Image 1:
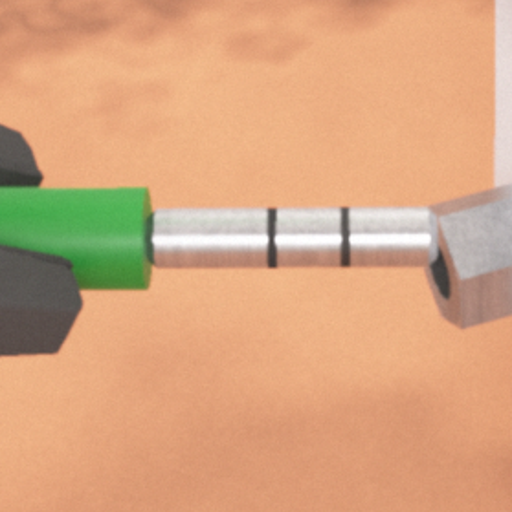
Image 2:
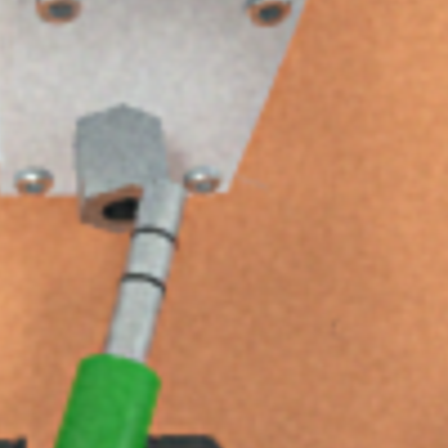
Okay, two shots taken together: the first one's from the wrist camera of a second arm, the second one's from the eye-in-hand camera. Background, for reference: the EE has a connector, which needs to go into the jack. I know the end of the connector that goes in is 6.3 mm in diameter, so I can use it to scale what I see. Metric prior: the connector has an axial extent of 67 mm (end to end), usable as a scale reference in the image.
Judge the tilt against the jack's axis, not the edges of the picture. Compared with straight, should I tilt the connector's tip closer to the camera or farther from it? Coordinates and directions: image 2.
Closer to the camera.
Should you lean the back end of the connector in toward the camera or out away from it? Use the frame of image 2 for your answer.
away
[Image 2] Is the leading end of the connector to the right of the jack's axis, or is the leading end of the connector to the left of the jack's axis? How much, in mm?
6 mm right
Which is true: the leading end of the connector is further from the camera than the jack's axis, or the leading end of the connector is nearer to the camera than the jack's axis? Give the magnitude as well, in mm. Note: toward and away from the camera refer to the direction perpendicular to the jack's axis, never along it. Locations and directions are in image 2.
7 mm nearer
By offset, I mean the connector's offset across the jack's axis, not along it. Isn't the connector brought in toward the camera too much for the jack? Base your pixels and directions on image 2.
Yes
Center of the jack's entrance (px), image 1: x=439, y=268
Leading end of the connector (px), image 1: x=436, y=236
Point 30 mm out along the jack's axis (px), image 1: x=174, y=341
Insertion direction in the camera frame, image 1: [0.95, -0.25, 0.20]
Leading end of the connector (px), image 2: x=166, y=189
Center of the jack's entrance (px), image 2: x=125, y=209
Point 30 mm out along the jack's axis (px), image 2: x=144, y=401
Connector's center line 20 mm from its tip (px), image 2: x=136, y=309
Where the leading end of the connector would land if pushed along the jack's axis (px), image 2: x=165, y=178
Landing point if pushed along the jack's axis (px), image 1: x=453, y=232
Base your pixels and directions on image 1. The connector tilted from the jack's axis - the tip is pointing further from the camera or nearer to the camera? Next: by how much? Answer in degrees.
12° nearer
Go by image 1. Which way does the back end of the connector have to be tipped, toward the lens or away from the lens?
Toward the lens
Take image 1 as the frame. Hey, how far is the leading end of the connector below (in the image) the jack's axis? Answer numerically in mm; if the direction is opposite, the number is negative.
-3
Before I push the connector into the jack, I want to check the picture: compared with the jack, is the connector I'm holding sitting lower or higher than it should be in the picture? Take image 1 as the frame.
higher
